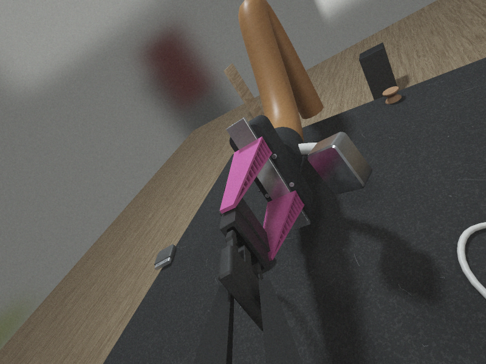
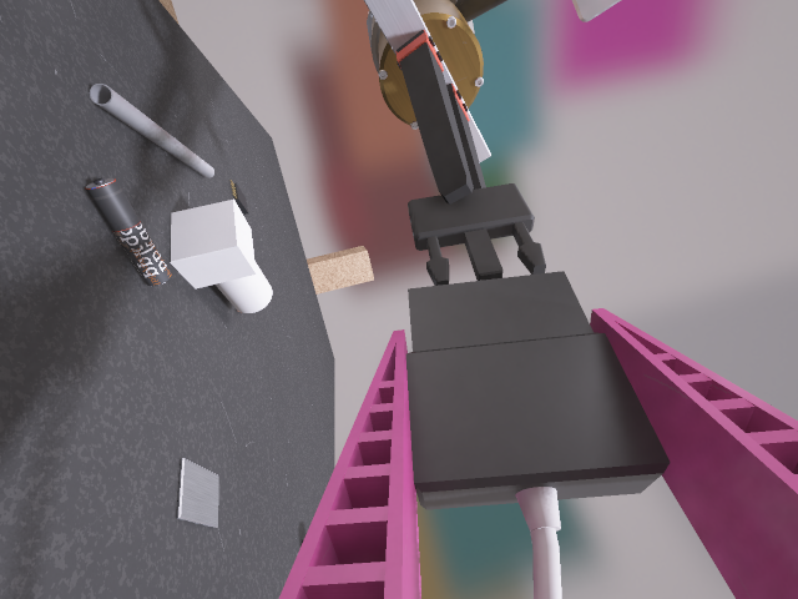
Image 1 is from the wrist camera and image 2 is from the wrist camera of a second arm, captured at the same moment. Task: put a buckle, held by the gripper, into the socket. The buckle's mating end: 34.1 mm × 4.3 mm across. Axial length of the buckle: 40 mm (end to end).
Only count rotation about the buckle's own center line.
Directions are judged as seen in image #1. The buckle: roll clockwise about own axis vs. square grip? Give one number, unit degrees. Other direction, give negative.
-26
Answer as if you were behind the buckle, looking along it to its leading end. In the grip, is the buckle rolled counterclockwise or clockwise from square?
Counterclockwise
